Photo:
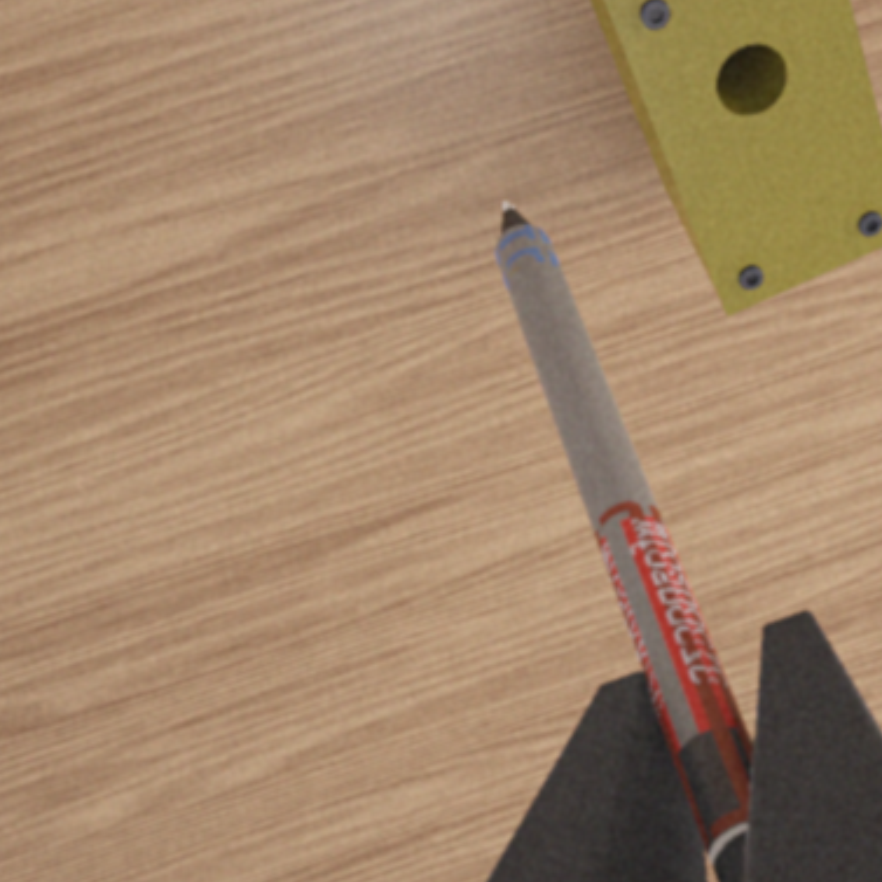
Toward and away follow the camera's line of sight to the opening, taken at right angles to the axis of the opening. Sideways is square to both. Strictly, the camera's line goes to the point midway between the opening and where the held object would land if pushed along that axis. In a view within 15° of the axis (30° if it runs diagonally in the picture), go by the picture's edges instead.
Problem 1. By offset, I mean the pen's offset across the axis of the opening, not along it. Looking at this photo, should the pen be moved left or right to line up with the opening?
It should be moved right.
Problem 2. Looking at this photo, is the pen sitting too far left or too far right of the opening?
It's sitting too far left.
